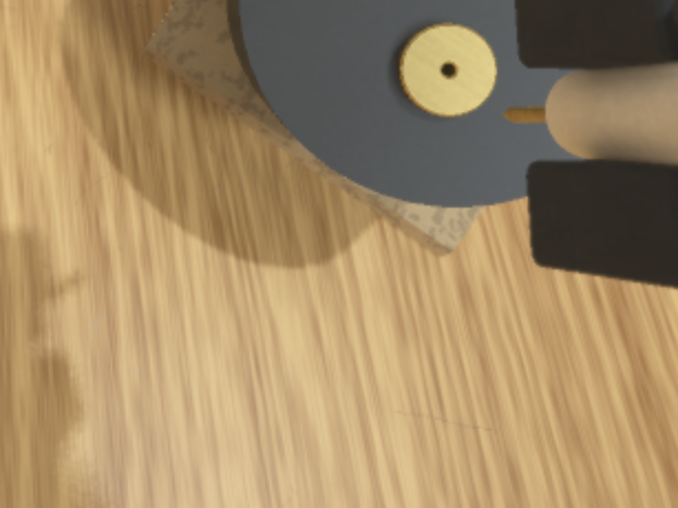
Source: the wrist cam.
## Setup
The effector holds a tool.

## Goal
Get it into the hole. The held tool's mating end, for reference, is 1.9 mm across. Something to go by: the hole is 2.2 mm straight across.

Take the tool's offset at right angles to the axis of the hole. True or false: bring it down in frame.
False

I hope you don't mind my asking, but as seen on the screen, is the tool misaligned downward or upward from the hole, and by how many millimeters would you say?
Downward, 2.6 mm

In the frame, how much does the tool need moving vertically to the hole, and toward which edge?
2.6 mm, toward the top edge

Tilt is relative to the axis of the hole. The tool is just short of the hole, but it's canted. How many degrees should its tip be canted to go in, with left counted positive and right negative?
-8°

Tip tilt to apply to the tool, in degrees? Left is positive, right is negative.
-8°

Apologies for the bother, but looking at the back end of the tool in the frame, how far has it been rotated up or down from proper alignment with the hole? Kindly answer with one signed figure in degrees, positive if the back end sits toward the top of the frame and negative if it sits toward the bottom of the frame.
+6°

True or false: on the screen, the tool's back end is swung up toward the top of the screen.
True

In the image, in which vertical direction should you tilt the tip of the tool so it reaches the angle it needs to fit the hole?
Up

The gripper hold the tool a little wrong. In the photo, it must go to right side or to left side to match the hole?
Right side

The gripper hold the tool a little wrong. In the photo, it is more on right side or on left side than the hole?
Left side

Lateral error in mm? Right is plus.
-3.3 mm
